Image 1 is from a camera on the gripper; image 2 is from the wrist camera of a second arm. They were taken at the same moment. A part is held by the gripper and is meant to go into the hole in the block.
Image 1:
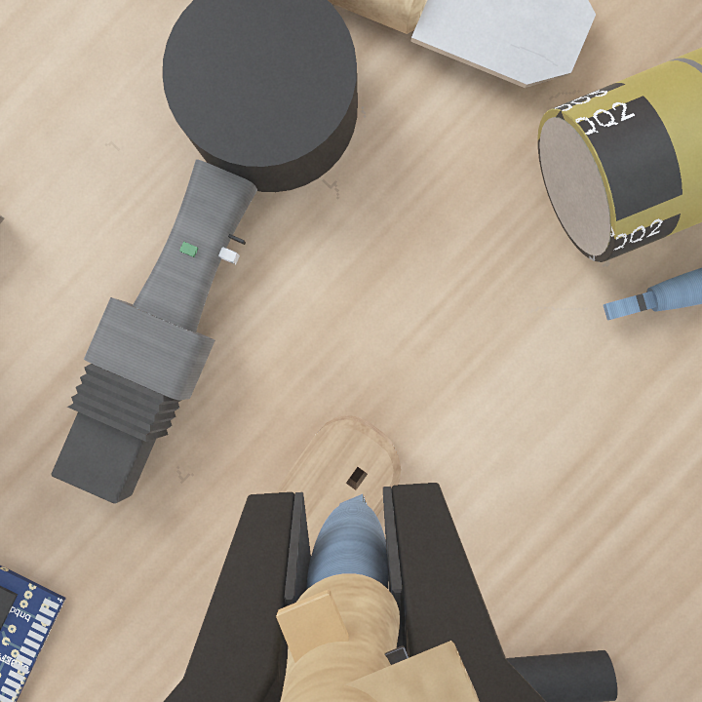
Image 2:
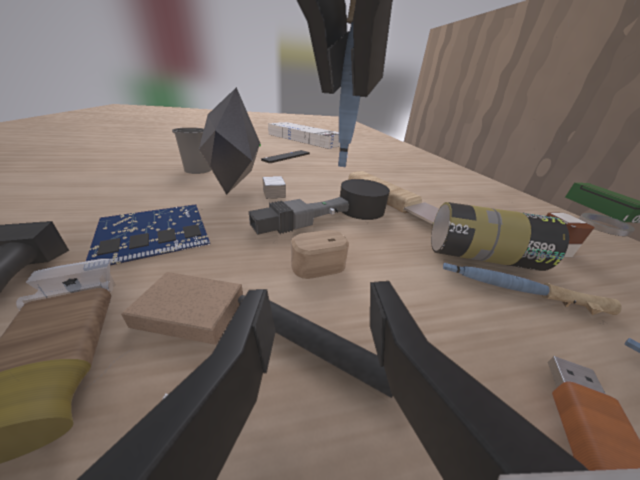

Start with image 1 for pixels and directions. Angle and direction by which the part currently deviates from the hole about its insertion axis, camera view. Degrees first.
32° clockwise

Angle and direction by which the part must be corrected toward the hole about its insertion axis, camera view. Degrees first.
32° counterclockwise

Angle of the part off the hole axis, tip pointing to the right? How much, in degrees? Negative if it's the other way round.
0

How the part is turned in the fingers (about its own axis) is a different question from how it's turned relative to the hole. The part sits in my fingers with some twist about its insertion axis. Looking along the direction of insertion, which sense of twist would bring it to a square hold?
Clockwise

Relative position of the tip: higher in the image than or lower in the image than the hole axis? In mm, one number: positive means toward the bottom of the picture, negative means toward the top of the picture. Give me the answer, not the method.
-1.9

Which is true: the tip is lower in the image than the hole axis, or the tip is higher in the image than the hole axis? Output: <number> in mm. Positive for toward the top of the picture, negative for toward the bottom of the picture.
1.9

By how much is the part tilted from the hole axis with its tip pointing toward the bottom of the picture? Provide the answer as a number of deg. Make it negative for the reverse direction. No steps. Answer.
0

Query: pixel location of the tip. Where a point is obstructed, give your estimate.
(353, 504)

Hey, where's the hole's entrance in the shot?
(356, 478)

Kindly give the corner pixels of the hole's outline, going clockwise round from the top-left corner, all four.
(357, 466), (367, 473), (356, 490), (345, 483)

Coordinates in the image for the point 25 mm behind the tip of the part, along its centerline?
(350, 545)

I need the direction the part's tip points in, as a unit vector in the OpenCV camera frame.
[0.02, 0.02, 1.00]

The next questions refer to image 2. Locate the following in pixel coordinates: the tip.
(341, 166)

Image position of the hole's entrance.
(331, 240)

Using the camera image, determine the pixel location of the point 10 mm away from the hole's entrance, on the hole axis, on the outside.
(333, 223)

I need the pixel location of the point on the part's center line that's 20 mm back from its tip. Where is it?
(347, 118)

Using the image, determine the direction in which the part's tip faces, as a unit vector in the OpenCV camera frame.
[-0.07, 0.84, 0.53]

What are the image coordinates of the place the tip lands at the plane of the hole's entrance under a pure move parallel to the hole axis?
(333, 238)

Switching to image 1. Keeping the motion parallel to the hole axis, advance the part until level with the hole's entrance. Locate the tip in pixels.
(356, 469)

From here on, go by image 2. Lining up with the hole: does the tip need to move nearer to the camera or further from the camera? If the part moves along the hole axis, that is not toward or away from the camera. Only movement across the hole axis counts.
Nearer

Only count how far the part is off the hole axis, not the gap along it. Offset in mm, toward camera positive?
-1.6 mm
